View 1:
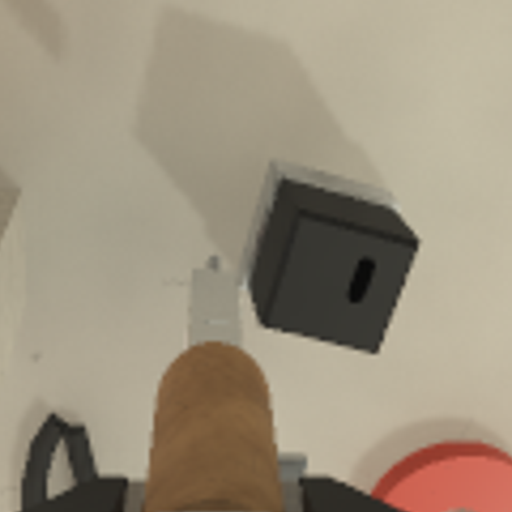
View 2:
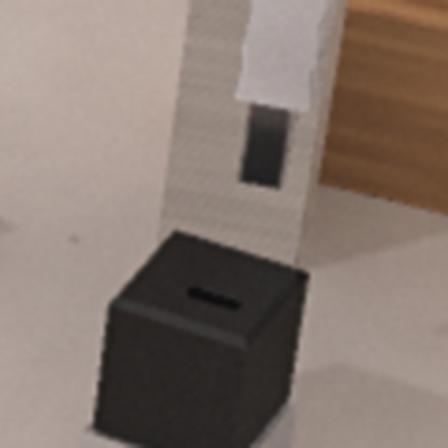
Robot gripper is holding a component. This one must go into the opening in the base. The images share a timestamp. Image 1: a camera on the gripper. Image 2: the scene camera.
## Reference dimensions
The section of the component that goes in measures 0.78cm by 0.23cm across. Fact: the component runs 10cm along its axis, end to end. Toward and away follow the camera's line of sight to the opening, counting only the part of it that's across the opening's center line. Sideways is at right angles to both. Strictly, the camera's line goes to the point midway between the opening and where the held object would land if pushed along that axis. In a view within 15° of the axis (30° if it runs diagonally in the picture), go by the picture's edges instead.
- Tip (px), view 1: (213, 275)
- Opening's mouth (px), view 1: (361, 280)
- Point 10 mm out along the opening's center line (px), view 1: (371, 298)
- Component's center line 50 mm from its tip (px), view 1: (213, 382)
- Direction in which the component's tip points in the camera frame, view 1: [0.00, -0.51, 0.86]
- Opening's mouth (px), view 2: (213, 297)
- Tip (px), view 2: (260, 183)
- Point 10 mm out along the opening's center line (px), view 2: (221, 244)
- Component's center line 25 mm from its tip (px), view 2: (284, 43)
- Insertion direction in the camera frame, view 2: [-0.02, 0.75, 0.67]
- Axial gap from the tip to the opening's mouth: 0.004 m
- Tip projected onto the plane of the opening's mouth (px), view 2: (256, 205)
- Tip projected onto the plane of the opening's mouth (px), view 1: (211, 268)
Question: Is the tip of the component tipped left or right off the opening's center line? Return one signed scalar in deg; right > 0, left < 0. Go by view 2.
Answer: -0.9
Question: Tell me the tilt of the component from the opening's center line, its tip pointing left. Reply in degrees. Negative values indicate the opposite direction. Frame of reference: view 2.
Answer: +0.9
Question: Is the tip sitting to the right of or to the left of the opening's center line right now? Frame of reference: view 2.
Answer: Right
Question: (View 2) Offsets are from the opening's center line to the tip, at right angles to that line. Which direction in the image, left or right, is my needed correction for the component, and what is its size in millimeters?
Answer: Left, 5 mm
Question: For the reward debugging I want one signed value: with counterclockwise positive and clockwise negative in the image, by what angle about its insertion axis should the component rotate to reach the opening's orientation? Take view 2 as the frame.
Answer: -12.6°
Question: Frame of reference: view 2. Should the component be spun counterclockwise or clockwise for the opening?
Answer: Clockwise
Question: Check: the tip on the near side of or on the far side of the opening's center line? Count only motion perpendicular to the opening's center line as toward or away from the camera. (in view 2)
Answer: Far side
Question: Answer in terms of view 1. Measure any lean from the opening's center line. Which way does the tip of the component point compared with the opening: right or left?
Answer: Right
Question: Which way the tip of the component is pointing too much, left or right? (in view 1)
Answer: It points too much to the right.
